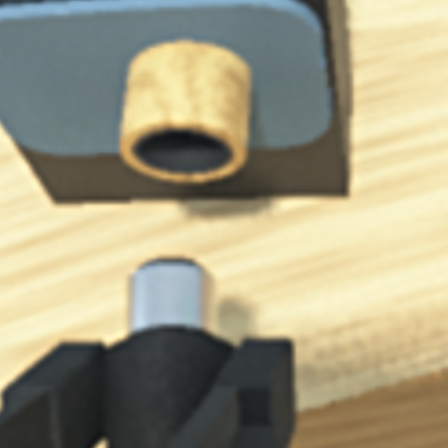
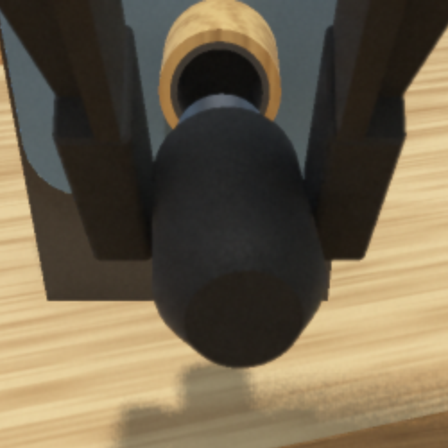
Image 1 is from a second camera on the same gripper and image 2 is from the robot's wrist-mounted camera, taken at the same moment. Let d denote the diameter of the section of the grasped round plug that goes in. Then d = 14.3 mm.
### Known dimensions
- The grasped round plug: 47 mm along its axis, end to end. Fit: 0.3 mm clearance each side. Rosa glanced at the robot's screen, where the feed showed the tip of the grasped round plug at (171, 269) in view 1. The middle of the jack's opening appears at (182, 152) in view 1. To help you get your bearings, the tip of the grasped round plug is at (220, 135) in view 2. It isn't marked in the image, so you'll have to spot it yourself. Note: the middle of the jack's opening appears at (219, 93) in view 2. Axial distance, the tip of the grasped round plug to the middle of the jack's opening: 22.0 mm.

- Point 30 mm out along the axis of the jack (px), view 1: (169, 322)
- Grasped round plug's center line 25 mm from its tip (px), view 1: (171, 423)
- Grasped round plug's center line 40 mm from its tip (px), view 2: (239, 285)
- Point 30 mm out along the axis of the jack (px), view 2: (218, 177)
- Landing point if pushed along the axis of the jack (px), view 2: (221, 78)
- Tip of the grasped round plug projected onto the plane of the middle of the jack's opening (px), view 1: (181, 144)
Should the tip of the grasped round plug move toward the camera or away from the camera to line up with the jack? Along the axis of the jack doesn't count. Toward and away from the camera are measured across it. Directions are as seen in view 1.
Away
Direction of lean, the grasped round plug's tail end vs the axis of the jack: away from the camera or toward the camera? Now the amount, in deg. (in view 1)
Toward, 1°
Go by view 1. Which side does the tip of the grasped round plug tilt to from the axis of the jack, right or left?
Left
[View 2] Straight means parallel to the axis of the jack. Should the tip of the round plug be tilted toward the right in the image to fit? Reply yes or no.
yes
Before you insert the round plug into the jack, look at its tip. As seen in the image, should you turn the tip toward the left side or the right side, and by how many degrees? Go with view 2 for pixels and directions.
The right side, 4 degrees
